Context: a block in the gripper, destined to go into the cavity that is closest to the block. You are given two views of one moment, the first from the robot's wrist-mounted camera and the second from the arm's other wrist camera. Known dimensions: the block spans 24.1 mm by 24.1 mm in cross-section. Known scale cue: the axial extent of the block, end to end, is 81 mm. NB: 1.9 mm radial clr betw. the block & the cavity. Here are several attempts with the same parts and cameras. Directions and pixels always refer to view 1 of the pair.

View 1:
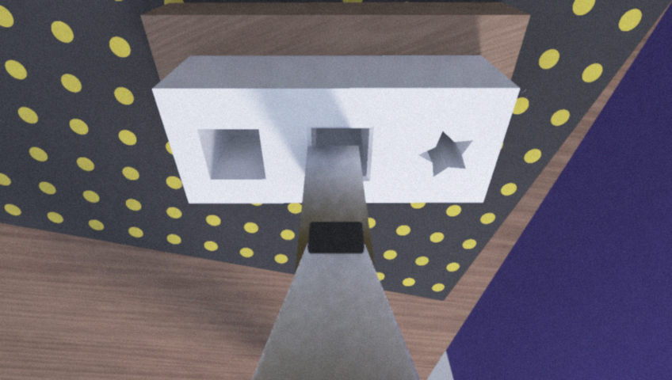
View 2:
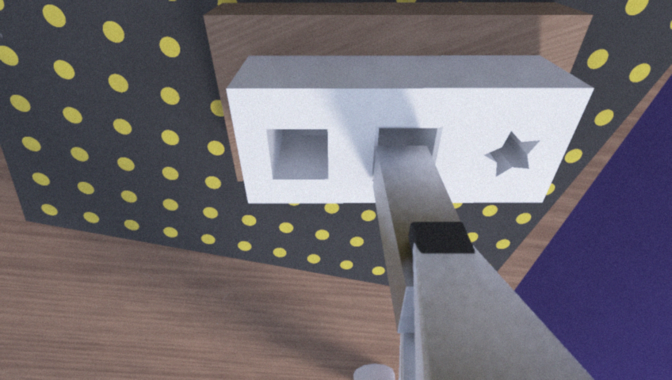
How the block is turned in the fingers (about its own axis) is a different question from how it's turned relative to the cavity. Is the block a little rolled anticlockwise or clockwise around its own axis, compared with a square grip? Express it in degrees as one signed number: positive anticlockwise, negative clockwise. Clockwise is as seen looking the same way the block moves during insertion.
0.0

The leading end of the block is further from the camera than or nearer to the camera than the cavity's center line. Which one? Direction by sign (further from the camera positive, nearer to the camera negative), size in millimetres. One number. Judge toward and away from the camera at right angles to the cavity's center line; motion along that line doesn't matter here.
4

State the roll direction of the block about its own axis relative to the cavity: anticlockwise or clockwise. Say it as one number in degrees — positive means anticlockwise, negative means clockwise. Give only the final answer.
0.0

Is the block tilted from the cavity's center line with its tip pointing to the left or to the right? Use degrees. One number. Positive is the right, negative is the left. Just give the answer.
-0.6

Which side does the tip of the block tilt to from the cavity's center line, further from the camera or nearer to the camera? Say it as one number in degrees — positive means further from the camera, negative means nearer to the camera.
-0.3

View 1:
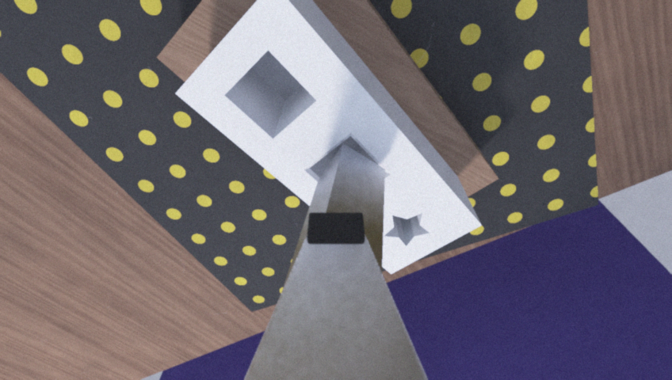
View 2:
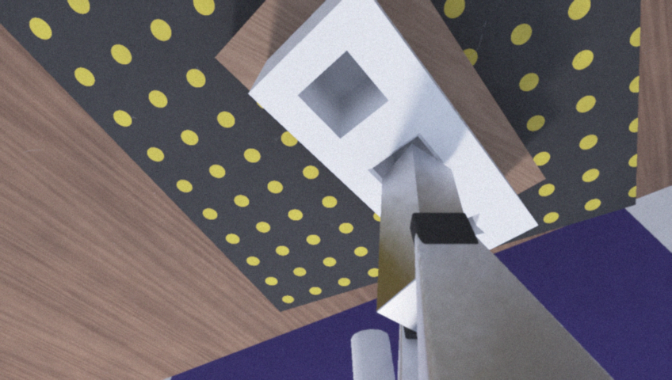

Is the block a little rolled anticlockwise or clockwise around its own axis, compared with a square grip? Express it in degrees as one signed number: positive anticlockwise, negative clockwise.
-30.9

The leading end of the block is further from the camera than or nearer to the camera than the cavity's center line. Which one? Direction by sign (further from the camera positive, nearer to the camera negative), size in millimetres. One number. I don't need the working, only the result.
-2

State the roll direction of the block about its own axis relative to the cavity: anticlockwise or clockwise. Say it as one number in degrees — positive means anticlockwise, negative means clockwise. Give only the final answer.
17.3

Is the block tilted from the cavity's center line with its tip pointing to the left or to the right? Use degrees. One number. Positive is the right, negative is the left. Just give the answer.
7.1

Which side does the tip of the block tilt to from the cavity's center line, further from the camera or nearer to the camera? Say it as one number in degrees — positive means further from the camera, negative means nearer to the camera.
2.8

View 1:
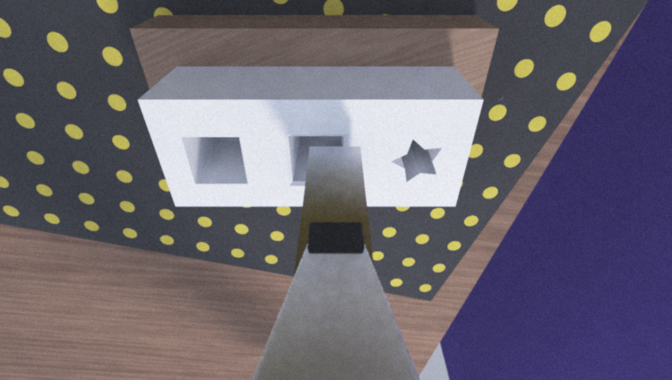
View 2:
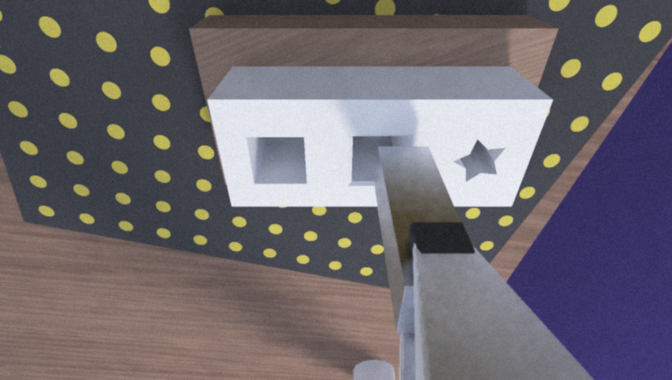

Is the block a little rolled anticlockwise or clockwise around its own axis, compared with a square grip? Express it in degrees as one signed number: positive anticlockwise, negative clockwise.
0.0

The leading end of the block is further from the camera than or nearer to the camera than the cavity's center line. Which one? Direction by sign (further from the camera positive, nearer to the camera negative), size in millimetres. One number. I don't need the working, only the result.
-3

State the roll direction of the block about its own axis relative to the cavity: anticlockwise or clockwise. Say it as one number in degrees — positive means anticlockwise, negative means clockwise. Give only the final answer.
0.0

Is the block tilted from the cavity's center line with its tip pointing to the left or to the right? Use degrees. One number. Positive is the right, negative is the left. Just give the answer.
0.0

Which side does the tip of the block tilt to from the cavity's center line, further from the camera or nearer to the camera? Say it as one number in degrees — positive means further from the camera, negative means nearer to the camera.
0.0
